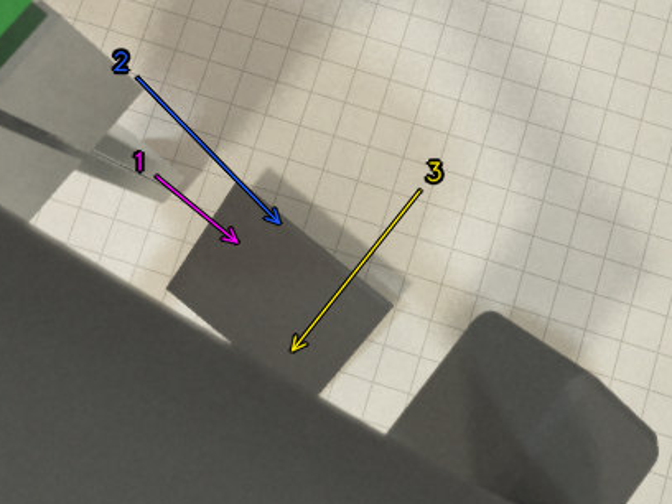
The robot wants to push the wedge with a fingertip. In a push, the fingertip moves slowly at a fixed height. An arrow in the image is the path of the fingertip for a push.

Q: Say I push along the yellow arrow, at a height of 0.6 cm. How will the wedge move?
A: It slides, and turns clockwise by about 35° (seen from above).
